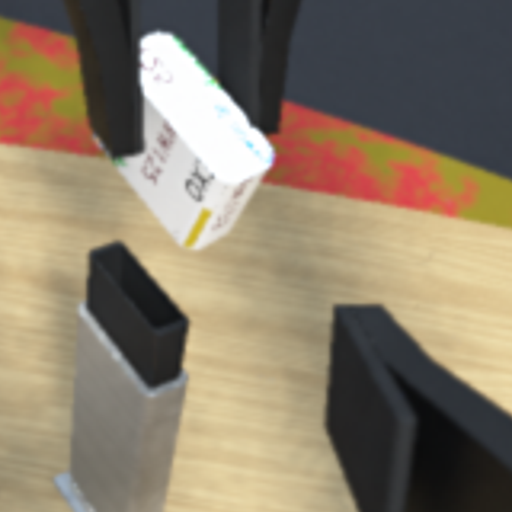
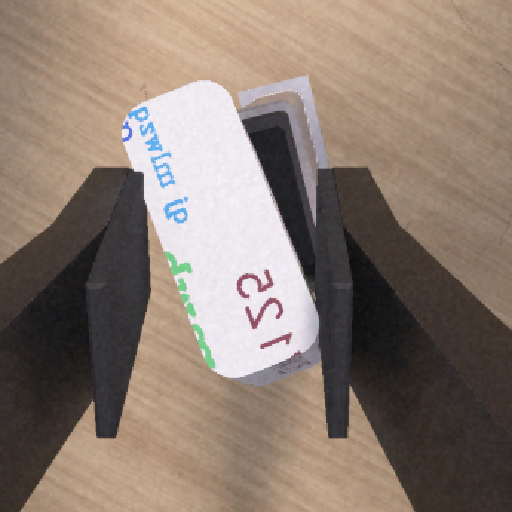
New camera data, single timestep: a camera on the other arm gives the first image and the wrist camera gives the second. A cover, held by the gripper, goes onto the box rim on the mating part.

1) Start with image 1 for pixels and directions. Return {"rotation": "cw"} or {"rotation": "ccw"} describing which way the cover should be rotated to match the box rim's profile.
{"rotation": "cw"}

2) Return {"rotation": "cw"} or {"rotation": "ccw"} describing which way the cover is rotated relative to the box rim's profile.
{"rotation": "ccw"}

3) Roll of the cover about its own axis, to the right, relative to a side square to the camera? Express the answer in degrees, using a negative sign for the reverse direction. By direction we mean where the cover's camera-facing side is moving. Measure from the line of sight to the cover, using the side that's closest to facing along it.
-31

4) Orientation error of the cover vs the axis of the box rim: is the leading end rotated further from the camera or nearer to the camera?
Further

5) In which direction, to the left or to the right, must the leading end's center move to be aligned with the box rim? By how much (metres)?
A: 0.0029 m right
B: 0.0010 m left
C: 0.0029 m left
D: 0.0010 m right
C

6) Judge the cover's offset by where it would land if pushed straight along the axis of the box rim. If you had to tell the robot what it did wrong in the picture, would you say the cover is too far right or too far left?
I'd say it's too far right.

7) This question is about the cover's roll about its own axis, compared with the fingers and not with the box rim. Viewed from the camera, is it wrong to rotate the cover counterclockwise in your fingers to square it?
Yes

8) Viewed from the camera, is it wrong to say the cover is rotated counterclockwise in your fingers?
No

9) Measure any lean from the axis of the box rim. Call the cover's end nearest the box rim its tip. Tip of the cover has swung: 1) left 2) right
1

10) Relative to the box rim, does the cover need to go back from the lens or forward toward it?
Forward toward the lens, 5.7 mm.

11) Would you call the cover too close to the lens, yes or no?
No
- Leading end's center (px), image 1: (161, 177)
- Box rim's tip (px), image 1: (138, 285)
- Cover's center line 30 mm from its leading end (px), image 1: (194, 107)
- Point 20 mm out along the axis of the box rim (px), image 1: (144, 230)
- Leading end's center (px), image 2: (244, 258)
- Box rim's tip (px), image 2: (278, 209)
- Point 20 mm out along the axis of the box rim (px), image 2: (275, 223)
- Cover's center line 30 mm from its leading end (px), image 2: (219, 227)
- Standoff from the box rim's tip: 0.0336 m
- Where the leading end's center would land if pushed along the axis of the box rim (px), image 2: (255, 229)
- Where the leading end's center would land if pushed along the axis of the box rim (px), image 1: (150, 273)
